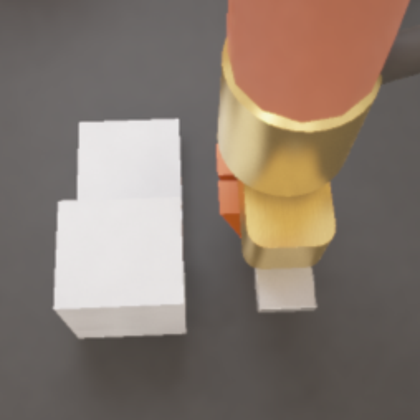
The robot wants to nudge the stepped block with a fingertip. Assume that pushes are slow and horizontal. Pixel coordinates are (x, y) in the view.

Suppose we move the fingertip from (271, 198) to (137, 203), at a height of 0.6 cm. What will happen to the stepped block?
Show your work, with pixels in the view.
In the view, it goes mostly left.
The center of mass is at (127, 245). Projected to the push's height, it's at (131, 257).
The push's line passes above the center of mass.
Pushing left, above the center of mass, turns it counterclockwise.
Answer: It slides, and turns counterclockwise by about 30° (seen from above).
